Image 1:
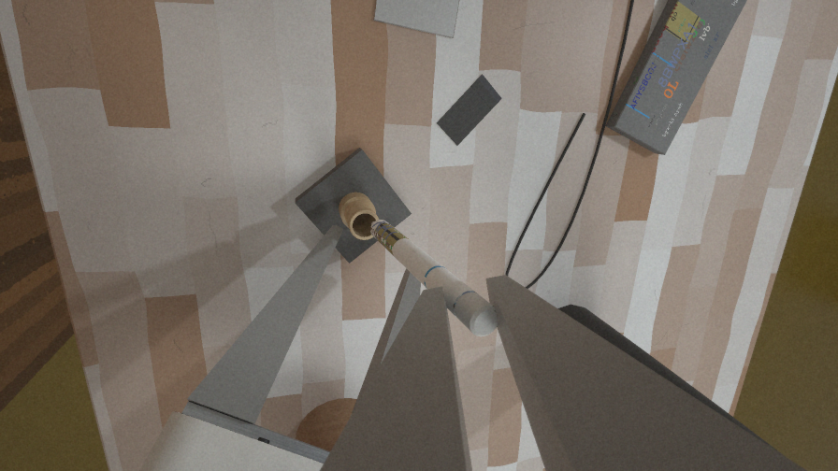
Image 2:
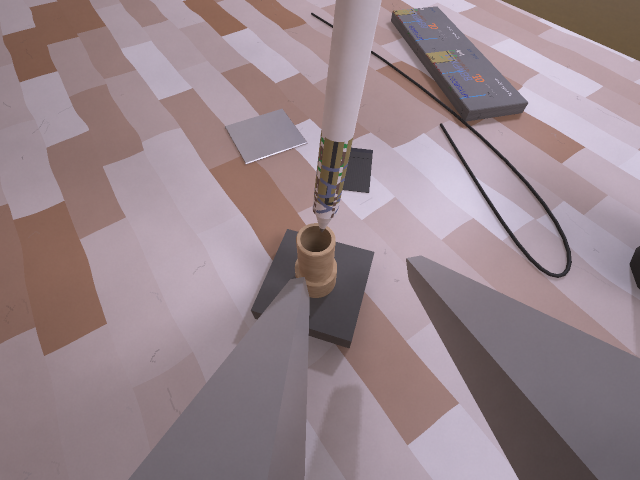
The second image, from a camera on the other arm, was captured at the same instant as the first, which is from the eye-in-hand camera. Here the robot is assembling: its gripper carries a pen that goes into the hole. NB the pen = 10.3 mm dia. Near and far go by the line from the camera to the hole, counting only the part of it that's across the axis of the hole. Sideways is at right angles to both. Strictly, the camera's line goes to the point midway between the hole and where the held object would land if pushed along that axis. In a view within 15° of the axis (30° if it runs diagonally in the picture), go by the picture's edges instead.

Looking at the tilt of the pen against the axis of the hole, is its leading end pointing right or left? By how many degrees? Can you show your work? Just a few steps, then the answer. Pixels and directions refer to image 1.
Leading end at [372, 222]
50 mm back along its center line: [403, 249]
If it were straight, that would be at [390, 251]
The difference has a component of 12.0 px right
At about 2.25 px/mm, that's 12.0 / 2.25 = 5.3 mm
Its rear end leans asin(5.3 / 50) = 6° that way, so its leading end points left
=> left, 6°
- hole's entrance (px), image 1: [364, 225]
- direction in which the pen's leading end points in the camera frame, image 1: [-0.37, -0.29, 0.88]
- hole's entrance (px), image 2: [315, 238]
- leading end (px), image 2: [321, 231]
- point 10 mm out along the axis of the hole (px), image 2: [315, 225]
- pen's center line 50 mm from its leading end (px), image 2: [337, 131]
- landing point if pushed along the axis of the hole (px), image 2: [321, 231]
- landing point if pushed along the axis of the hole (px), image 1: [372, 222]
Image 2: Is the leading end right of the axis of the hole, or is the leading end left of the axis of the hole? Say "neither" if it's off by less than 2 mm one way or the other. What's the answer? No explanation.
right
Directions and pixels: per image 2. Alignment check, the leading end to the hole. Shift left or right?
left
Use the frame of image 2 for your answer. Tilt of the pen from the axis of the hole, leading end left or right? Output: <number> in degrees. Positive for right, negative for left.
-5
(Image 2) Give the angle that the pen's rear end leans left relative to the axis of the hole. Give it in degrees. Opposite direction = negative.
-5
